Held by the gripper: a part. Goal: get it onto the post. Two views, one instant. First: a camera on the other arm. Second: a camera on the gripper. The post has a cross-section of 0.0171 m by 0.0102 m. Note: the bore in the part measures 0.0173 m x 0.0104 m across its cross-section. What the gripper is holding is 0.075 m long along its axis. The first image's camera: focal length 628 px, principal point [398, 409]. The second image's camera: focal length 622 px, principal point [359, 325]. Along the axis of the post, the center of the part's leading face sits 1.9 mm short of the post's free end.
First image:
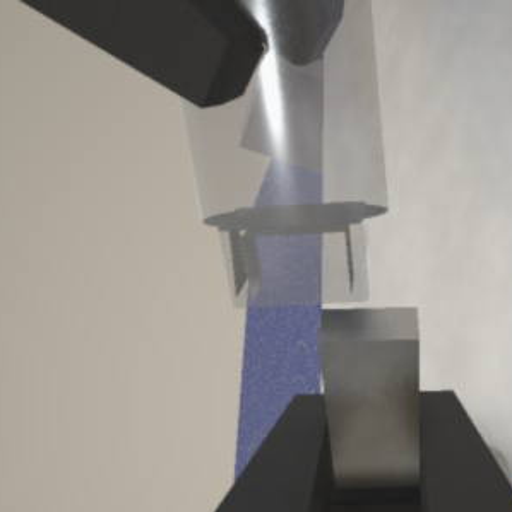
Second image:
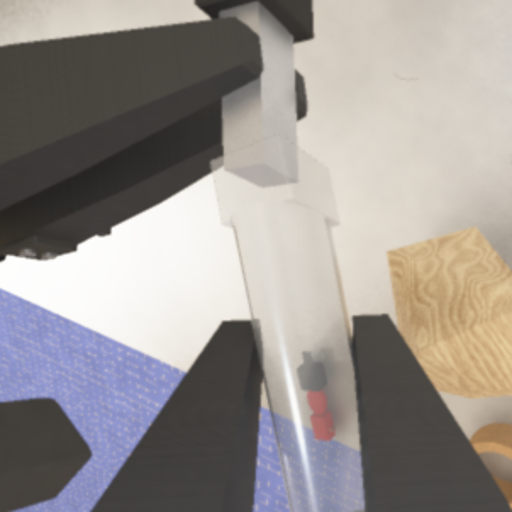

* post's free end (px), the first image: [369, 323]
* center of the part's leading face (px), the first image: [305, 289]
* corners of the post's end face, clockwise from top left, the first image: [322, 309], [417, 306], [419, 339], [317, 341]
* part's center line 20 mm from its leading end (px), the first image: [289, 174]
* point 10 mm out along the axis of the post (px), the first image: [366, 272]
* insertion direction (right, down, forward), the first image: [0.02, 0.75, 0.66]
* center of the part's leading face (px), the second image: [272, 165]
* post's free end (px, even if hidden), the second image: [263, 176]
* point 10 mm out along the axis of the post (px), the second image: [264, 218]
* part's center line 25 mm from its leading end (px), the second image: [294, 277]
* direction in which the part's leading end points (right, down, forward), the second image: [-0.20, -0.97, 0.14]
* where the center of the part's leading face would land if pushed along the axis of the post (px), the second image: [272, 156]
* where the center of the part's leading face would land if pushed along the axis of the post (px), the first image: [306, 298]
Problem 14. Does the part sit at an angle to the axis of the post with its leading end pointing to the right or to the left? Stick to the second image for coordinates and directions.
left
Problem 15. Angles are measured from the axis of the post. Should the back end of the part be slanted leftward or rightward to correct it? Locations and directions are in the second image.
It should be slanted leftward.
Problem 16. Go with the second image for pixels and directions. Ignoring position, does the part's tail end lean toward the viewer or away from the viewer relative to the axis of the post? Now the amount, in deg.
toward, 7°
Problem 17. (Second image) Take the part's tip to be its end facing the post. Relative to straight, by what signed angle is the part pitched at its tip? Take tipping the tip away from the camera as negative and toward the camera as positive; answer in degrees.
-7°
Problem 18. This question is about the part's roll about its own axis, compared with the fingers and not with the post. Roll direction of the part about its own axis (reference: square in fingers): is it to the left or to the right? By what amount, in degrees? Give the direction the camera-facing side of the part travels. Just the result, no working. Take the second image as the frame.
left, 24°
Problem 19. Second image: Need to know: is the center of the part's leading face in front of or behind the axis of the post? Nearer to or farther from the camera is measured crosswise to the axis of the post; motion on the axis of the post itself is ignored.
in front
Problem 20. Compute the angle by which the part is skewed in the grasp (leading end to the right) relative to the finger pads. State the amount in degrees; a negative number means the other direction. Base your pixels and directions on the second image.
-9
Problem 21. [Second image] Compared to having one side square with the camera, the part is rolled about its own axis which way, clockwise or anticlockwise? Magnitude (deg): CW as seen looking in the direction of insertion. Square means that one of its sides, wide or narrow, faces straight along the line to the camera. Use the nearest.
anticlockwise, 25°
